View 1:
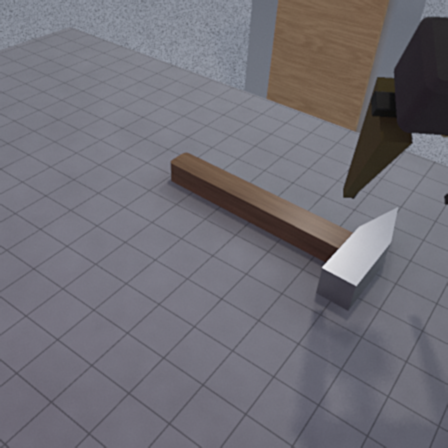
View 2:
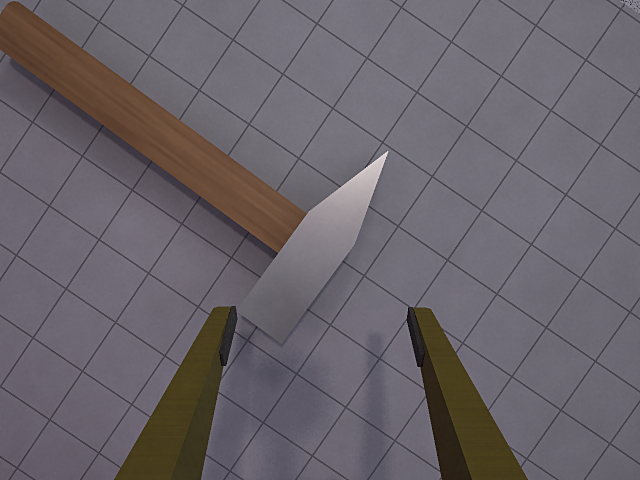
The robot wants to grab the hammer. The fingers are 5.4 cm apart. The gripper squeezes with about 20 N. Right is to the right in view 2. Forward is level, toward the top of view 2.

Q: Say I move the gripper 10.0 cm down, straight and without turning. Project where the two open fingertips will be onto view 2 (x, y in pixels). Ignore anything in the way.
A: (271, 278) and (372, 279)

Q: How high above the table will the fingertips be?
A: -2.2 cm

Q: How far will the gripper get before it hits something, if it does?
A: About 5.2 cm

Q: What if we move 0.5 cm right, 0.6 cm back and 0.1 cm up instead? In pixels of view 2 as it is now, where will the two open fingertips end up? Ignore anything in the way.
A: (251, 330) and (422, 331)

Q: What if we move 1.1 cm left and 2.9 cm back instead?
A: (202, 401) and (371, 402)

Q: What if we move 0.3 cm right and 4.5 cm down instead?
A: (263, 292) and (393, 293)

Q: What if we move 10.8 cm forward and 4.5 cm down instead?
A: (256, 31) and (388, 31)

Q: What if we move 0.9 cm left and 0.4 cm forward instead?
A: (207, 299) and (378, 300)

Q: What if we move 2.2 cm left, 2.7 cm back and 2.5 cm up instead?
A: (136, 431) and (340, 433)

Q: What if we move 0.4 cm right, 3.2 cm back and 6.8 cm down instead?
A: (273, 354) and (389, 354)
